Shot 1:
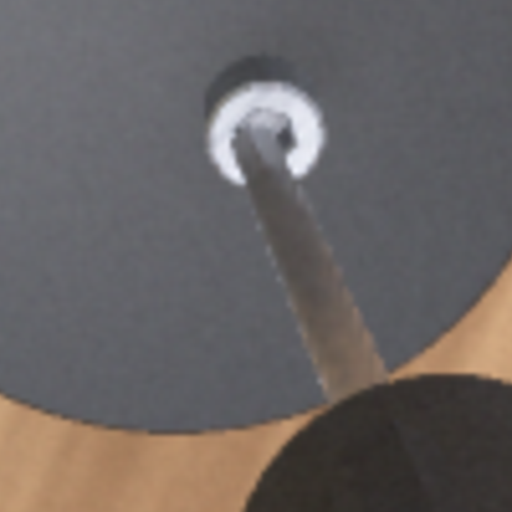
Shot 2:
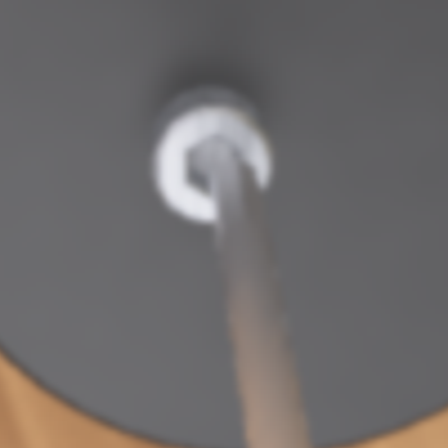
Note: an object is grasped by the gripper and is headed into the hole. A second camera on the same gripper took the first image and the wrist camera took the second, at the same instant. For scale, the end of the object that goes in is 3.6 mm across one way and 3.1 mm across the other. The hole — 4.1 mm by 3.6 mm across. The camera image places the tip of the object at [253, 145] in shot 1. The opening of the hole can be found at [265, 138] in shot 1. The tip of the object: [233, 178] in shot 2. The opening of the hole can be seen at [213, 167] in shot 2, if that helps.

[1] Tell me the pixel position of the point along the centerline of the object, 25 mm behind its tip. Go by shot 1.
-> [307, 271]

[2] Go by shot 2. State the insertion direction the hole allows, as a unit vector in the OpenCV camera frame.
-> [0.00, -0.54, 0.84]

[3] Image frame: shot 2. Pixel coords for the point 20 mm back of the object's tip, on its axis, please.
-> [256, 315]

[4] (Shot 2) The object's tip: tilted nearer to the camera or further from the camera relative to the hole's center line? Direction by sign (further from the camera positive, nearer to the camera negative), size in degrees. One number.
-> -7

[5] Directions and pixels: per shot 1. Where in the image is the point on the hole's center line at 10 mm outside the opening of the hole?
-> [273, 198]

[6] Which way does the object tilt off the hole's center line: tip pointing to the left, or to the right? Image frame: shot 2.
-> Right

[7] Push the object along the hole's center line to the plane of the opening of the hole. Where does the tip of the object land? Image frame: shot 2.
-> [230, 165]

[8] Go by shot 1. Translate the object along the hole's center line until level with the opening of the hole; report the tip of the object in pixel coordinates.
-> [251, 129]

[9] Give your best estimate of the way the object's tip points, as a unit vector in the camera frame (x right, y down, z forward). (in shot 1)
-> [-0.13, -0.34, 0.93]

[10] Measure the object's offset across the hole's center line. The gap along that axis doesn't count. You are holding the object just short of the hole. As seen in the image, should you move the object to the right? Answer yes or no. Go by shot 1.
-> Yes
